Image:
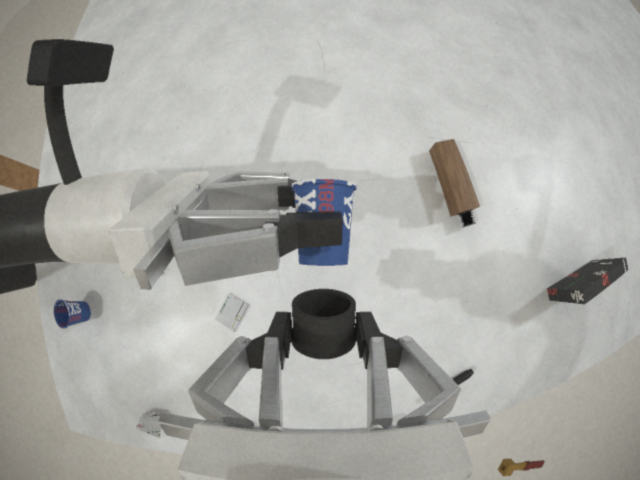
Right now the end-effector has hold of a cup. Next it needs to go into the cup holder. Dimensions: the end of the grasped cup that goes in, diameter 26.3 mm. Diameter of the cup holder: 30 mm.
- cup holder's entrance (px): (323, 302)
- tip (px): (323, 263)
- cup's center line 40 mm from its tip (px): (323, 189)
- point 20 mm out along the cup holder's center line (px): (323, 269)
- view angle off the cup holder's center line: 61°

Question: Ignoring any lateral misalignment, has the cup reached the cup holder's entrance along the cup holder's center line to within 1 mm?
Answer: no
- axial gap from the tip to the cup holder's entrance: 21 mm
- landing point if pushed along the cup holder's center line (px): (323, 298)

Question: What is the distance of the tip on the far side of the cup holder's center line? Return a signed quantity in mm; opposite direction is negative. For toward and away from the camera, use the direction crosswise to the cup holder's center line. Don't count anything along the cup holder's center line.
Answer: 5

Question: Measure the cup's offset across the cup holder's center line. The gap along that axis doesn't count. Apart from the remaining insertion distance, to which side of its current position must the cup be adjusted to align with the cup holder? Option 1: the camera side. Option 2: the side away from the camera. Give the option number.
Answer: 1

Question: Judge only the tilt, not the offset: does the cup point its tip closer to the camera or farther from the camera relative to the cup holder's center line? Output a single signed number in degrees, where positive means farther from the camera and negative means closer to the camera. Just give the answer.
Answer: -17

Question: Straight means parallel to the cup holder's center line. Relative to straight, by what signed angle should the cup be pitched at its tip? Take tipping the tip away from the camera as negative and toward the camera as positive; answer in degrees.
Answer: -17°
